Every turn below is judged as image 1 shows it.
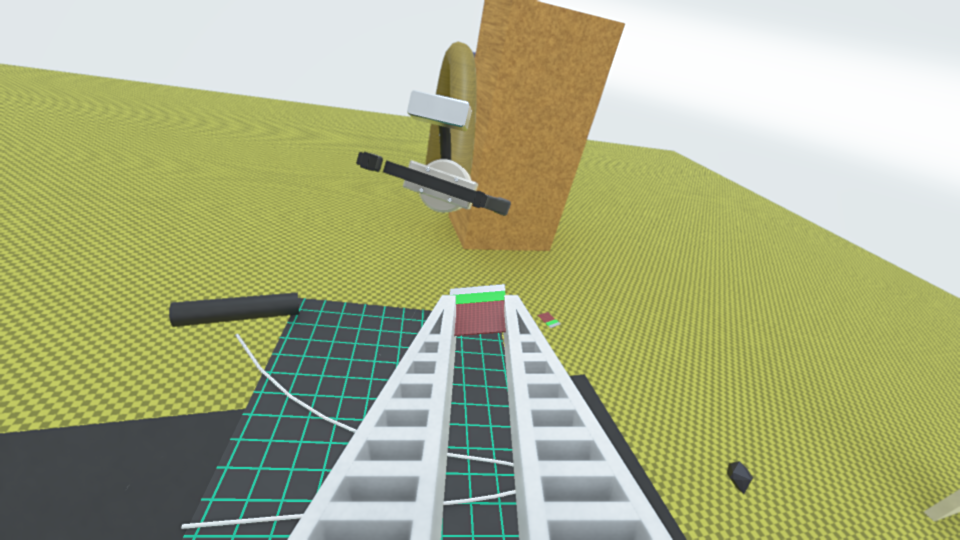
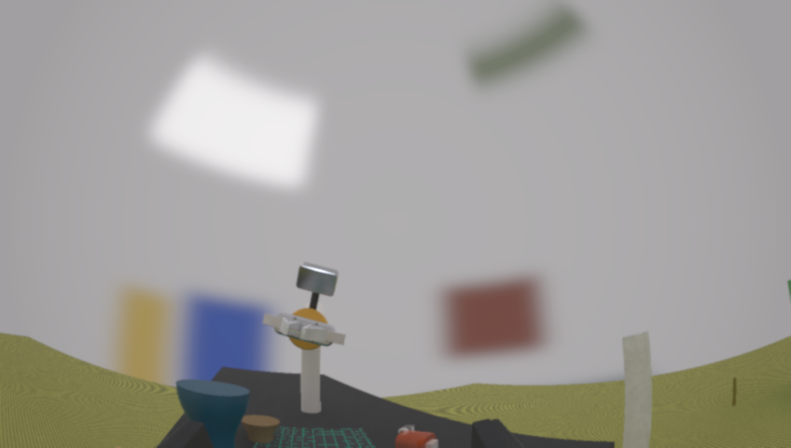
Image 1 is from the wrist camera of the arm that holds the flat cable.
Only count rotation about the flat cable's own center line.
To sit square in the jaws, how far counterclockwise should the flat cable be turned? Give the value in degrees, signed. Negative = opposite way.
-6
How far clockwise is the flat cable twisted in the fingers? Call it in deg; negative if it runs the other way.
-6
